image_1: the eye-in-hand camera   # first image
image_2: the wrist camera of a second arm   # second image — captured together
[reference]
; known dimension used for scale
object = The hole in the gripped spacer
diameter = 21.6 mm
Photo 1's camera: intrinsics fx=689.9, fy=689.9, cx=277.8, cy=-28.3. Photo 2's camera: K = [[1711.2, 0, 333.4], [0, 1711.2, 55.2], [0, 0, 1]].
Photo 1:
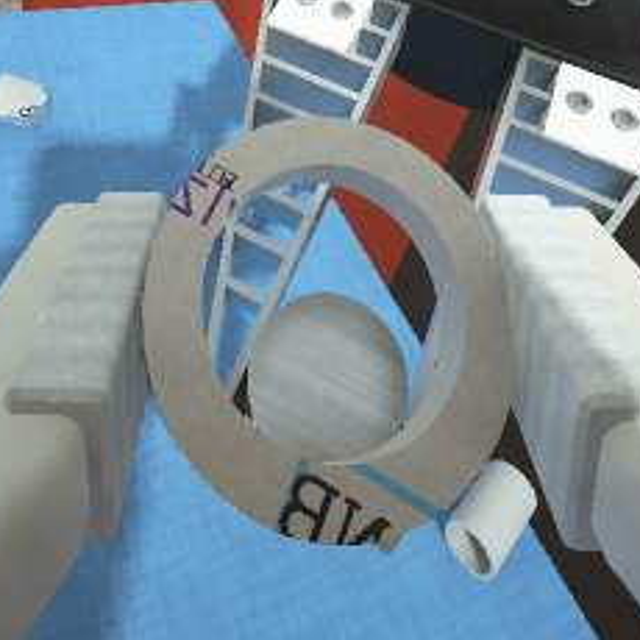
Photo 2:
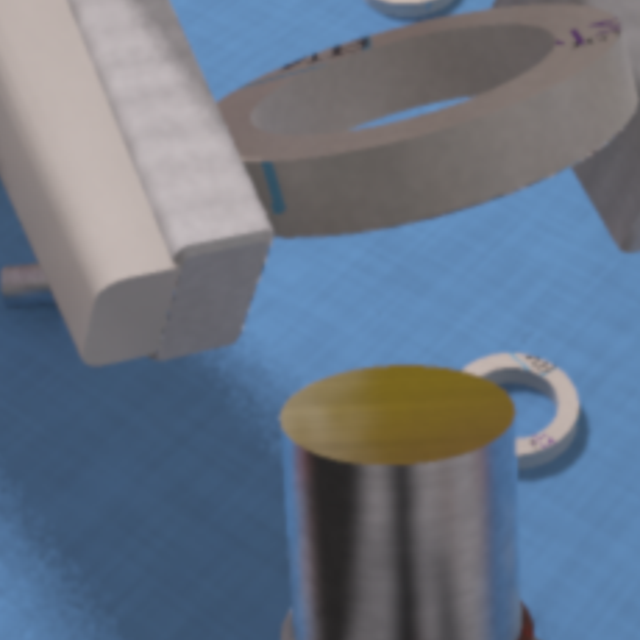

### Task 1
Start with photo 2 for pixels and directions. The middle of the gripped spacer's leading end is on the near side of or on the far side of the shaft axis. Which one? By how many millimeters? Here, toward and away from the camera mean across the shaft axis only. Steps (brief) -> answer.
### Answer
Leading end at (421, 149), shaft at (397, 411)
Gap along the axis ≈ 20.2 mm
Pushed straight on, it lands at (432, 418)
Its miss has a component of 7.6 px to the near side
Scale that way ≈ 5.9 px/mm
Offset = 7.6 / 5.9 = 1.3 mm
Answer: 1.3 mm to the near side
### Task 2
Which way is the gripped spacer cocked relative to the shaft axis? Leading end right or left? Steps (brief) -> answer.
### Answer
Leading end at (421, 149)
10 mm back along its center line: (384, 13)
If it were straight, that would be at (415, 7)
The difference has a component of 31.3 px left
At about 14.68 px/mm, that's 31.3 / 14.68 = 2.1 mm
Its back end leans asin(2.1 / 10) = 12° that way, so its leading end points right
Answer: Right
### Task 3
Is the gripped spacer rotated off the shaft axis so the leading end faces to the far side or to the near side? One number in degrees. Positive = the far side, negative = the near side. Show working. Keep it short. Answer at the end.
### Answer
If it were straight, the gripped spacer would be seen about 74° from end-on
It's seen about 73° from end-on
Its back end leans 74 - 73 = 1° to the near side, so its leading end points to the far side
Answer: 1
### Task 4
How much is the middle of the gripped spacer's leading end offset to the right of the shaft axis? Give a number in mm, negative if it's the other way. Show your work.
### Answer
Leading end at (421, 149), shaft at (397, 411)
Gap along the axis ≈ 20.2 mm
Pushed straight on, it lands at (432, 418)
Its miss has a component of 34.5 px right
Scale that way ≈ 13.81 px/mm
Offset = 34.5 / 13.81 = 2.5 mm
Answer: 2.5
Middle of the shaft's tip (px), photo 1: (327, 378)
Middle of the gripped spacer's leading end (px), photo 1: (320, 308)
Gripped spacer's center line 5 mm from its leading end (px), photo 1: (335, 299)
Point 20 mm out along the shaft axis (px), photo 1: (340, 338)
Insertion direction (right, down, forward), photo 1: [0.00, 0.63, 0.78]
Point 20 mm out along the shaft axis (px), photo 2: (385, 147)
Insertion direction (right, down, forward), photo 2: [0.05, 0.97, 0.22]
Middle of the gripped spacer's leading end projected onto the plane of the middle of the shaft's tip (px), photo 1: (311, 354)
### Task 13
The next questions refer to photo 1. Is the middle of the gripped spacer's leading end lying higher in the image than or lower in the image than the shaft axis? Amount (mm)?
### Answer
2.3 mm higher
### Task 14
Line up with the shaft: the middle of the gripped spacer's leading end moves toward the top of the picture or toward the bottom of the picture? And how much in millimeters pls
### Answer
2.3 mm down
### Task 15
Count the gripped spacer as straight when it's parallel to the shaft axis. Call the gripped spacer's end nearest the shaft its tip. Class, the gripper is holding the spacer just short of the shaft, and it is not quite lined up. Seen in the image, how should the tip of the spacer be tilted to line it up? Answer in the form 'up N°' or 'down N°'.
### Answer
down 5°
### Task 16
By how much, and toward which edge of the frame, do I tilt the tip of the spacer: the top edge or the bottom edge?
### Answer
5° toward the bottom edge
